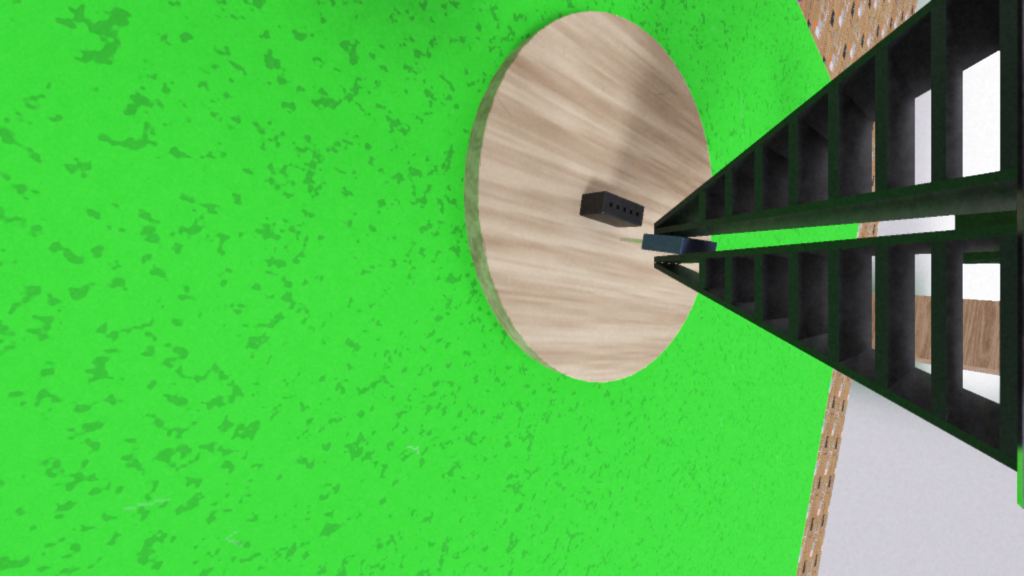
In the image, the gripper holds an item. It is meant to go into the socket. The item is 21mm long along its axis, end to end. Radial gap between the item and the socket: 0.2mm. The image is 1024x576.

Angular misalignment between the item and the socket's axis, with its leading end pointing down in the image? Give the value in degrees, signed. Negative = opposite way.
-6
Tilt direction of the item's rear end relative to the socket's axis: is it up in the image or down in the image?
Down
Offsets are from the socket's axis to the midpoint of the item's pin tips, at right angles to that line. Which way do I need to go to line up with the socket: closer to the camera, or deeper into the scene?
Deeper into the scene.
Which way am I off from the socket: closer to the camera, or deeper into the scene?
Closer to the camera.
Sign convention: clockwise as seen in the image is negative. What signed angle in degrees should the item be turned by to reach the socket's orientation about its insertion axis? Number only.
-6
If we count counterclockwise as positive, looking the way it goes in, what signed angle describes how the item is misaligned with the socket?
6°
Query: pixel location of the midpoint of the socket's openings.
(625, 209)
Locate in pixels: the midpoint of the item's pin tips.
(635, 240)
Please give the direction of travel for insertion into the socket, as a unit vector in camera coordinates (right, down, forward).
[-0.61, -0.08, 0.79]
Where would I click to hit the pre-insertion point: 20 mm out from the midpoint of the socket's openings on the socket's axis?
(682, 204)
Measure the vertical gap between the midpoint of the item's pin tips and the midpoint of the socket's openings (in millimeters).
5.8 mm
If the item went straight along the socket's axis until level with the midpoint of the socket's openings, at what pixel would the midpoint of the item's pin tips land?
(620, 241)
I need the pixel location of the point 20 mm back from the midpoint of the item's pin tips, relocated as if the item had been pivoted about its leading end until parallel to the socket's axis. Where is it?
(697, 239)
